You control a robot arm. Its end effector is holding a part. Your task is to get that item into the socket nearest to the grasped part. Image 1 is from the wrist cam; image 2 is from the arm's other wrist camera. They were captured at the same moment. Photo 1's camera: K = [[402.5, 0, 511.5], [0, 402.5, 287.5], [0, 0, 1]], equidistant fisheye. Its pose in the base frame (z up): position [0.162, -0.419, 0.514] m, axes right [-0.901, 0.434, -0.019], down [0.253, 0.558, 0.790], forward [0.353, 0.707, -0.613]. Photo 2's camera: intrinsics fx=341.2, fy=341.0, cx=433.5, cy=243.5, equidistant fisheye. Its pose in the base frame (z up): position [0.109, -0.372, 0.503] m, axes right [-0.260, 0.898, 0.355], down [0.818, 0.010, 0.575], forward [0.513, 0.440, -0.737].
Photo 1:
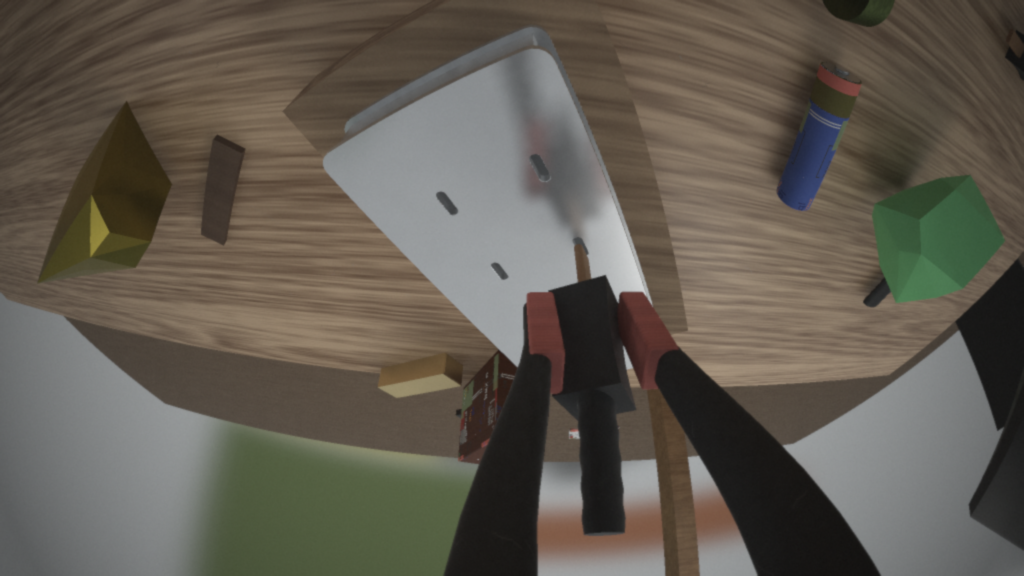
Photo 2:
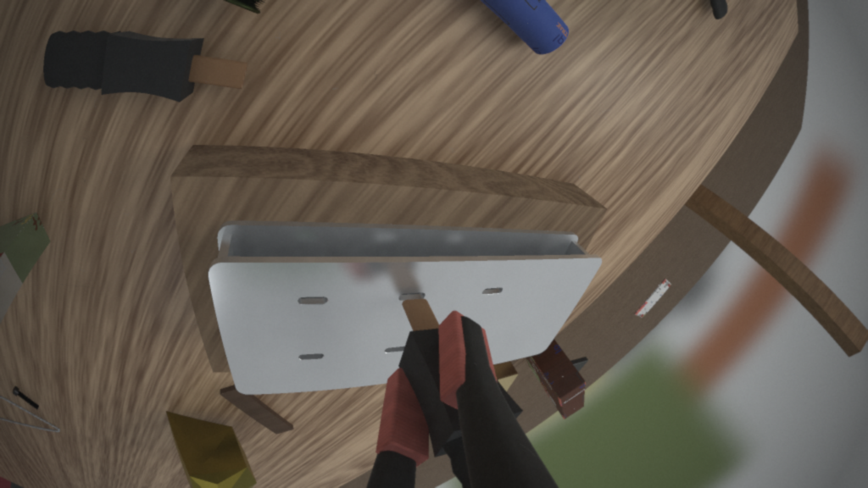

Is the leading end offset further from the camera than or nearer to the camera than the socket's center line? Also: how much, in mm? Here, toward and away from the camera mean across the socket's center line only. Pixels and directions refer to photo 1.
nearer, 0.1 mm

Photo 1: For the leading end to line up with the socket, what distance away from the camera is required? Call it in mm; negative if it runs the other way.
0.1

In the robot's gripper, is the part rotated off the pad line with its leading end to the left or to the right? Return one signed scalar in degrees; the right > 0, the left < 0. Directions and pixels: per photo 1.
1

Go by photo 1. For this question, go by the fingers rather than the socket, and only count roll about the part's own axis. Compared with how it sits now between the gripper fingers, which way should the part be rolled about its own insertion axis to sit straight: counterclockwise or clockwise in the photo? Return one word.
clockwise

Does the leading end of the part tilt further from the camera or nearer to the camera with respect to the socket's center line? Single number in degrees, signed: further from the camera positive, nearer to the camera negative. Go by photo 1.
0

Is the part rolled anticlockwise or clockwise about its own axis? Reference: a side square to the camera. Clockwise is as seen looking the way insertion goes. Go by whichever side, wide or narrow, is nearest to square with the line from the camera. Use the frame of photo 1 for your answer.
anticlockwise
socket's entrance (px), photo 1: (580, 247)
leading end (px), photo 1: (581, 253)
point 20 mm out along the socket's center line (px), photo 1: (587, 298)
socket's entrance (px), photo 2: (412, 296)
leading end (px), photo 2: (414, 302)
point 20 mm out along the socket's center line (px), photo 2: (433, 342)
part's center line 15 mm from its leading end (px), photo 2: (430, 336)
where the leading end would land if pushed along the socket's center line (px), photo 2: (412, 296)
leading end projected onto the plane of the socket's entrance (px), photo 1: (580, 247)
